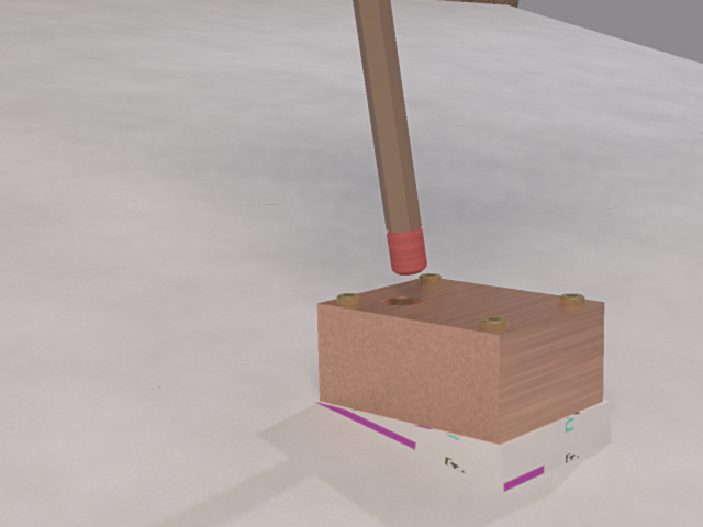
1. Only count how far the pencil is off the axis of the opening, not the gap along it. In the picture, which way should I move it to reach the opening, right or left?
left

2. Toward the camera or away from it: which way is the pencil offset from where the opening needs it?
Away

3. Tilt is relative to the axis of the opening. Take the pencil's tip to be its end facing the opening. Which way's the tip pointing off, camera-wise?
Away from the camera.

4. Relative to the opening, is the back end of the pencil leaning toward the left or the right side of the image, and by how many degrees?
Toward the left side, 7 degrees

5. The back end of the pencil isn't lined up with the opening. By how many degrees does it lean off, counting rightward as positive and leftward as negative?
-7°

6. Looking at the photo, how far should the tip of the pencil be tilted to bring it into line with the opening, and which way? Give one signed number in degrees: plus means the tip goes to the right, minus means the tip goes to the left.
-7°
